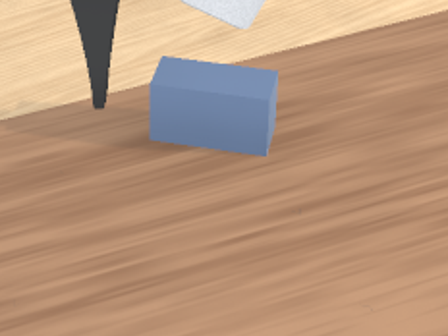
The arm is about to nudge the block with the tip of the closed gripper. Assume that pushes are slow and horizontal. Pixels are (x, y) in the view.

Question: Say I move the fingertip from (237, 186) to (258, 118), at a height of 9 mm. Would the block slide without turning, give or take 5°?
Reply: No.
